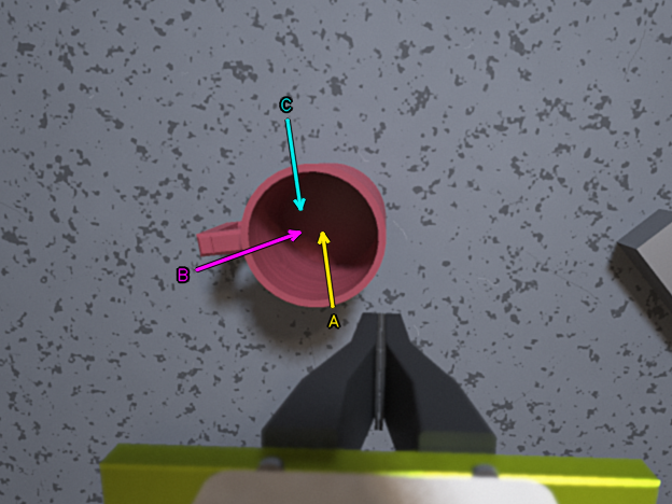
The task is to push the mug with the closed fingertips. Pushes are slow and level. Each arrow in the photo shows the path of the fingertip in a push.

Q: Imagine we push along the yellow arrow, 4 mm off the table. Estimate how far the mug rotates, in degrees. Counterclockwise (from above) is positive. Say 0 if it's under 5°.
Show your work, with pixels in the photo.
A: The push goes from (332, 306) to (322, 233).
In the photo, it goes mostly up.
The center of mass is at (315, 225). Projected to the push's height, it's at (322, 218).
The push's line passes through the center of mass.
Pushing up, through the center of mass, slides it with almost no turn.
Answer: 0
